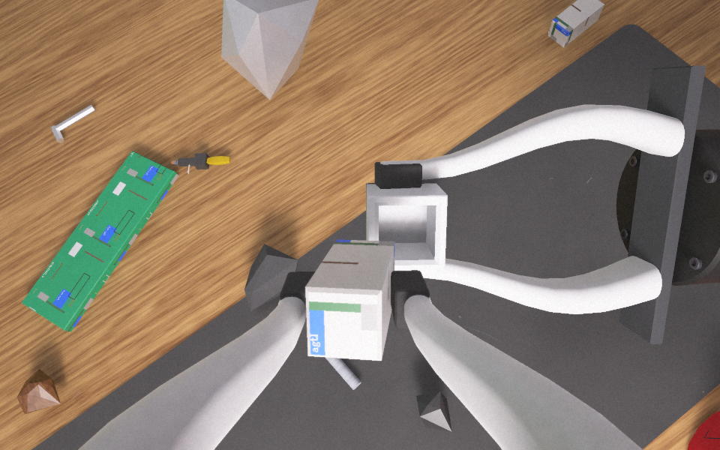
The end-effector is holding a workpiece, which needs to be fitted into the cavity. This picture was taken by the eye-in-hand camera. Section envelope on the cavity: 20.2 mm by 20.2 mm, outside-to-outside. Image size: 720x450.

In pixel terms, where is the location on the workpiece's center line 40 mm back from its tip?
[344, 322]
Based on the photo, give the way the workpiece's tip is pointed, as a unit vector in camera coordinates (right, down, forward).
[0.14, -0.25, 0.96]
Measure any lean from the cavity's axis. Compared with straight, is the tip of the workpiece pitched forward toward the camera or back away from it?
The tip is pitched back away from the camera.
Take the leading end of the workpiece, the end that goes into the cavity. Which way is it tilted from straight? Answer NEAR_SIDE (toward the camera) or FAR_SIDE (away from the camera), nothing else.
FAR_SIDE
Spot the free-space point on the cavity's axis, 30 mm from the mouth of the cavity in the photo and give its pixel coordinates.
[418, 262]
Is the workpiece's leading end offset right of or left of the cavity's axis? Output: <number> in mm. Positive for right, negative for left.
-15.9
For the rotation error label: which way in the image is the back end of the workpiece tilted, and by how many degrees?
Left, 9°
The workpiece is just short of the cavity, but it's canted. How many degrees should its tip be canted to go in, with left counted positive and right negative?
+9°
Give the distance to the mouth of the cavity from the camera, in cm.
18.0 cm
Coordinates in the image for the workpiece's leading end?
[366, 267]
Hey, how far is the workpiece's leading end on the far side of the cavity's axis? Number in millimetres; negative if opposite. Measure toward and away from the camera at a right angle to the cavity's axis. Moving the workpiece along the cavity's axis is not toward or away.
1.3
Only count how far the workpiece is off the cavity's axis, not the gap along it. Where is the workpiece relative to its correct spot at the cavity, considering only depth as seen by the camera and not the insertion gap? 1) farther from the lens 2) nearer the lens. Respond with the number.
1
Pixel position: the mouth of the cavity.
[407, 234]
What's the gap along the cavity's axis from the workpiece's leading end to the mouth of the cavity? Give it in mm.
19.8 mm
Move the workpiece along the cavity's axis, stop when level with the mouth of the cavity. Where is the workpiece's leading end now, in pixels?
[364, 248]
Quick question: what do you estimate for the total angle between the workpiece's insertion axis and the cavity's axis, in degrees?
9°
